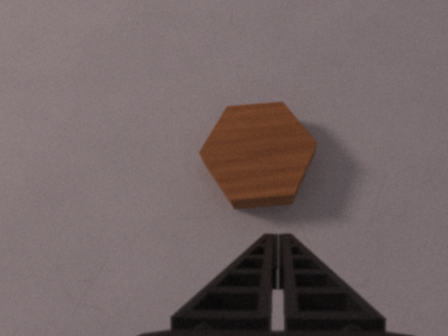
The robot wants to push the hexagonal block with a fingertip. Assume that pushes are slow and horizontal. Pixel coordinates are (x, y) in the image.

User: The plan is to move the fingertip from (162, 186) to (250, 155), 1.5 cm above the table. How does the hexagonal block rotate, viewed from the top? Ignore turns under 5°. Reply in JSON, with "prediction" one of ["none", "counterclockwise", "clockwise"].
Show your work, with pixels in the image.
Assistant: In the image, it goes mostly right.
The center of mass is at (259, 154).
The push's line passes through the center of mass.
Pushing right, through the center of mass, slides it with almost no turn.
Answer: {"prediction": "none"}
